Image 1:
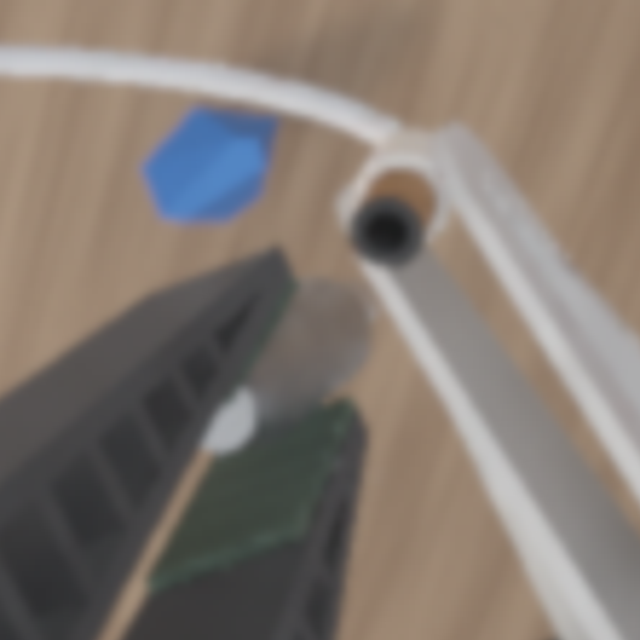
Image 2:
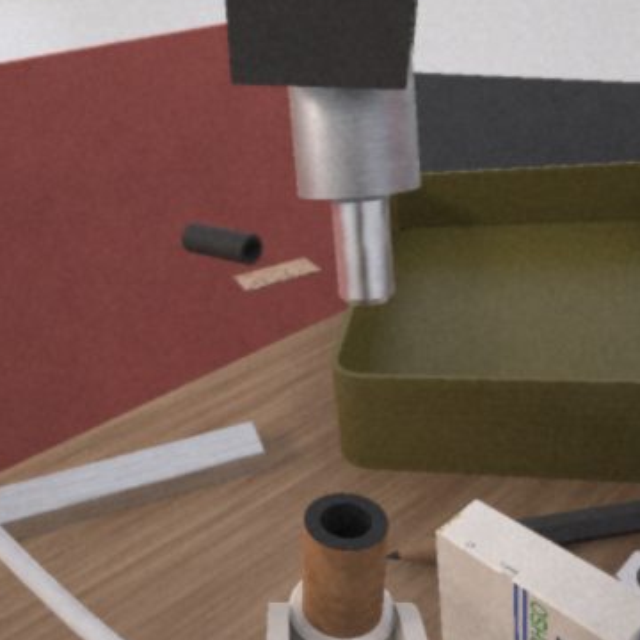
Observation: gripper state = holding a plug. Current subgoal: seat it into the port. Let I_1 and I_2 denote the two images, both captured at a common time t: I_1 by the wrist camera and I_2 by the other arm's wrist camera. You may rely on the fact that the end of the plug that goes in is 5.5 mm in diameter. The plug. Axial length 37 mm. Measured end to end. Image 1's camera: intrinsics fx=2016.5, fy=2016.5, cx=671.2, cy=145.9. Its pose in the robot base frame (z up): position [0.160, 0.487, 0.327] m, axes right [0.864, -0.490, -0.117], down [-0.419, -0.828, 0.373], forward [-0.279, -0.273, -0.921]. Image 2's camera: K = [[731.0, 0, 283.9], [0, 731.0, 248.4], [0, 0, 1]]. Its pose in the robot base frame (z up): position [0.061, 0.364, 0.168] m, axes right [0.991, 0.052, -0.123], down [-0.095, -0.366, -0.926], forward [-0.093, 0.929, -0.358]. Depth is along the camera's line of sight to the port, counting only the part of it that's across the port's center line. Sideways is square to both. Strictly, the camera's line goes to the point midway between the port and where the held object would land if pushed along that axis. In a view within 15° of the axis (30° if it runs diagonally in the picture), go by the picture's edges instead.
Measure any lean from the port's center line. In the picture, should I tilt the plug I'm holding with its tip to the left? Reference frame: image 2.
Yes
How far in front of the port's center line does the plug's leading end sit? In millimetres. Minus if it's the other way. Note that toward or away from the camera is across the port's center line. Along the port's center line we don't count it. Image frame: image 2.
-0.6
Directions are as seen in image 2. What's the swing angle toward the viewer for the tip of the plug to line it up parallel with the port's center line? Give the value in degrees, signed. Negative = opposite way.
-9
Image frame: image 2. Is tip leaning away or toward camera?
toward
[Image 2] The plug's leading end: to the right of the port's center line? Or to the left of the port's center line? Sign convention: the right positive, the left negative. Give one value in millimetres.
1.1
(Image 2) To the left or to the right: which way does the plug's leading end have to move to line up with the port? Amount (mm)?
Left, 1.1 mm
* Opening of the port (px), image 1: [386, 232]
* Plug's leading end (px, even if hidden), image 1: [355, 302]
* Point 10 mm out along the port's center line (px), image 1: [373, 260]
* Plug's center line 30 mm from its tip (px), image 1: [244, 388]
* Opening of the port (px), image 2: [346, 520]
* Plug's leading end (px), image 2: [367, 300]
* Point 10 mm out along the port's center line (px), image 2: [349, 443]
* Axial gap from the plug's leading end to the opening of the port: 26.3 mm
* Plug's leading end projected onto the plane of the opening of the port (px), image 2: [356, 518]
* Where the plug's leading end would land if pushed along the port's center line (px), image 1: [392, 224]
